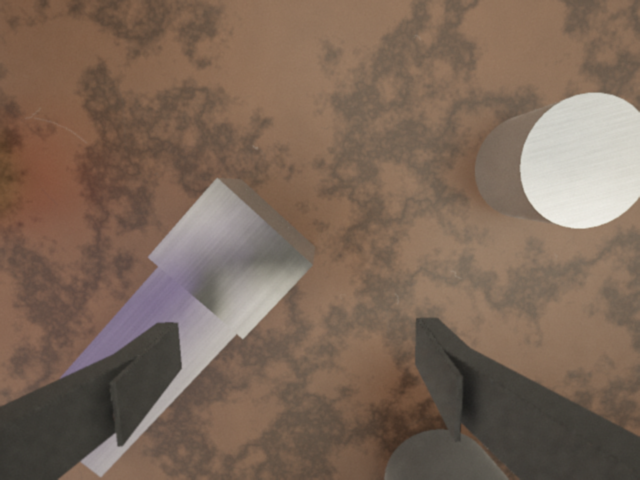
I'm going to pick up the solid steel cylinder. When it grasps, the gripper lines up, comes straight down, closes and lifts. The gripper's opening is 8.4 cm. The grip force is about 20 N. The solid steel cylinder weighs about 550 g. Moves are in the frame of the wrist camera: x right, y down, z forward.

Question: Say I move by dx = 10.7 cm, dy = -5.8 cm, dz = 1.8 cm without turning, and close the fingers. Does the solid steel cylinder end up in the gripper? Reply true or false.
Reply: true

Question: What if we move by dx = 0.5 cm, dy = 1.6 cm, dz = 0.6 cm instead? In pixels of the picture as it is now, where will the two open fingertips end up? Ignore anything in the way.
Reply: [200, 383] and [424, 379]

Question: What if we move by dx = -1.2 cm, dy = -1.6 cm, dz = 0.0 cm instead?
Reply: [146, 300] and [381, 295]
